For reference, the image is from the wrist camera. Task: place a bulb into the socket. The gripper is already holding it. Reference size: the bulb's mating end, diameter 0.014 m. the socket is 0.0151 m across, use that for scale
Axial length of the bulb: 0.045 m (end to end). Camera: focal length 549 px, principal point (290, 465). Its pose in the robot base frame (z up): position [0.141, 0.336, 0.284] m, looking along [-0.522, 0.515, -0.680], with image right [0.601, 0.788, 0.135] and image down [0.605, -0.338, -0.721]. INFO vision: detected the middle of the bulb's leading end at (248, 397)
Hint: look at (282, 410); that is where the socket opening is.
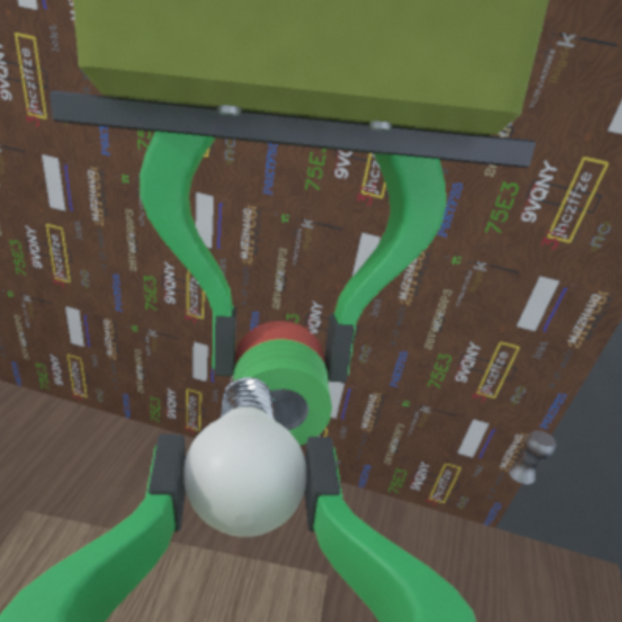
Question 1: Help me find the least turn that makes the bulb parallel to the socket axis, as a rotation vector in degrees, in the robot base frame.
[1, 1, 1]
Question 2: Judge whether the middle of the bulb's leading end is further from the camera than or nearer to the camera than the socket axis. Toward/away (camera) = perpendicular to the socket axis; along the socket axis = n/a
nearer
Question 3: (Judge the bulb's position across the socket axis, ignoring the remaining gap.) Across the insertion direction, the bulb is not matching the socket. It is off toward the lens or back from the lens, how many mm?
Toward the lens, 6.7 mm.
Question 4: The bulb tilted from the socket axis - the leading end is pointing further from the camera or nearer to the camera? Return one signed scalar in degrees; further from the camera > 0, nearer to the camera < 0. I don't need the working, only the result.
+1
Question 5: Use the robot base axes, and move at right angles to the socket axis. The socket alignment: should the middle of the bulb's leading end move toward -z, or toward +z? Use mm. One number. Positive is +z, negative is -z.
-5.5
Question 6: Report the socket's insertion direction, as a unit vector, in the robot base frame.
[-0.82, 0.57, -0.01]
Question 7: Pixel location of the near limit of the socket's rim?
(282, 388)
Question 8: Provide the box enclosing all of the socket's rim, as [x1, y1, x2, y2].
[255, 388, 308, 431]
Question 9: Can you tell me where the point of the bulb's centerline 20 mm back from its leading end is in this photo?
(246, 444)
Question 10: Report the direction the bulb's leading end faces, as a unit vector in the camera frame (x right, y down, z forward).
[-0.04, -0.67, 0.74]
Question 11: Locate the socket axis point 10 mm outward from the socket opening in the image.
(283, 433)
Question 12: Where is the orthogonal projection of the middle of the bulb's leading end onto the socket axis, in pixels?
(282, 416)
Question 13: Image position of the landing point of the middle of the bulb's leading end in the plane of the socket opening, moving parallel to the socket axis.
(248, 391)
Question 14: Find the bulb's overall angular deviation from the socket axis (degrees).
1
